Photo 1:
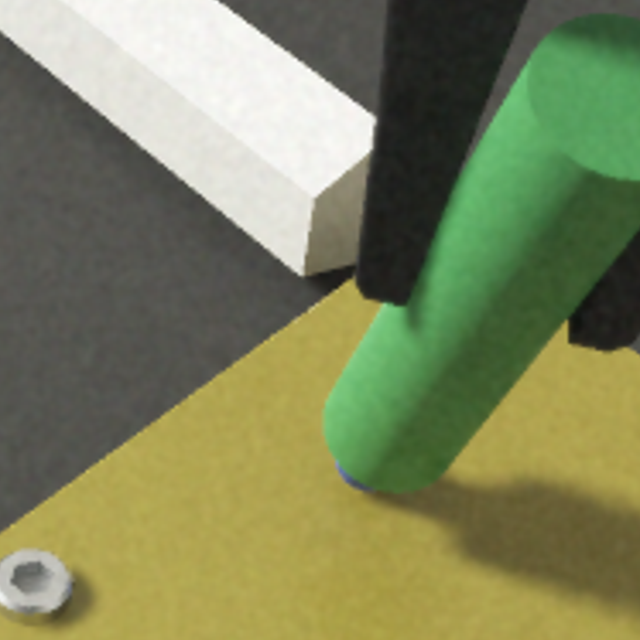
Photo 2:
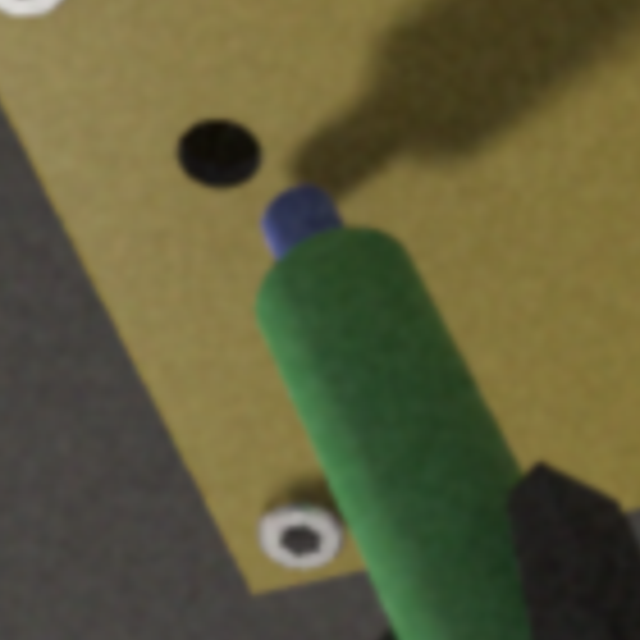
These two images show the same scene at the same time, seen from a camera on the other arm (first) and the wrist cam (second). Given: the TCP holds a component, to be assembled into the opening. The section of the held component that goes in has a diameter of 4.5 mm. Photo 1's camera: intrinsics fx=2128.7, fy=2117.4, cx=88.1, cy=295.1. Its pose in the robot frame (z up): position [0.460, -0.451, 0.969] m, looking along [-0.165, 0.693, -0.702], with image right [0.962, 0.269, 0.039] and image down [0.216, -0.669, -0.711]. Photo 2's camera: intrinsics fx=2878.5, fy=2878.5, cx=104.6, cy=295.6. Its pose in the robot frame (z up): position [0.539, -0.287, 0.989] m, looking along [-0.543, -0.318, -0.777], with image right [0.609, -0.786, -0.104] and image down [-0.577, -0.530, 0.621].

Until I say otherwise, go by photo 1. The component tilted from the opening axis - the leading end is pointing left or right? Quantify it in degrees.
Left, 9°
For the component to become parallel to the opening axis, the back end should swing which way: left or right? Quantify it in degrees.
Left, 9°
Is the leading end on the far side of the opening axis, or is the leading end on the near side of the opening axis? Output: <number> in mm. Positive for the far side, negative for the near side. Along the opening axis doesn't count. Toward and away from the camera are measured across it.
-5.5
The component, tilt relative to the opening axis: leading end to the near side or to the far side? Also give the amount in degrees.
Far side, 19°
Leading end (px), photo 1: [365, 463]
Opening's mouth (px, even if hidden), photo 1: [366, 422]
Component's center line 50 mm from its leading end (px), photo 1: [600, 124]
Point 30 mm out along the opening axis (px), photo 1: [427, 113]
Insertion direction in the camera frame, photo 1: [-0.04, 0.71, 0.70]
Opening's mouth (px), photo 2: [219, 154]
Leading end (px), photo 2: [296, 213]
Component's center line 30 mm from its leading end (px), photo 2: [472, 575]
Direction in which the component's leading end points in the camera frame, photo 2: [-0.25, -0.64, 0.72]
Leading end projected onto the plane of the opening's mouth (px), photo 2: [298, 197]
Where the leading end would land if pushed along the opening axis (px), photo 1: [362, 478]
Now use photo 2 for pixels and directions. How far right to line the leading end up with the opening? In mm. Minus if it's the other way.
-4.9
